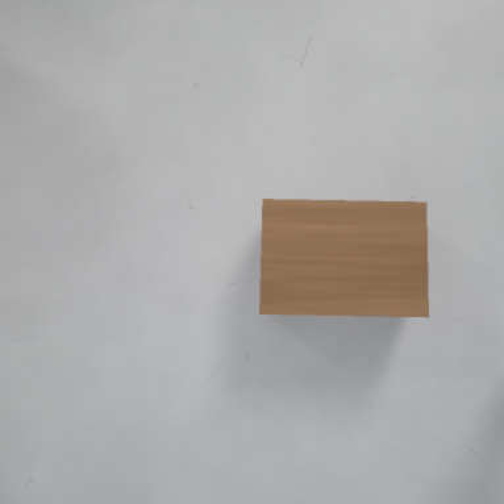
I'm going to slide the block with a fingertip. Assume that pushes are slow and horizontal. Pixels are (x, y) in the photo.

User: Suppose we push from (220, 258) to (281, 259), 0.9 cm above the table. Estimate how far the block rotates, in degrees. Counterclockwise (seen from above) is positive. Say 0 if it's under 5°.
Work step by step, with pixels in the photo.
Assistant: In the photo, it goes mostly right.
The center of mass is at (340, 261).
The push's line passes through the center of mass.
Pushing right, through the center of mass, slides it with almost no turn.
Answer: 0
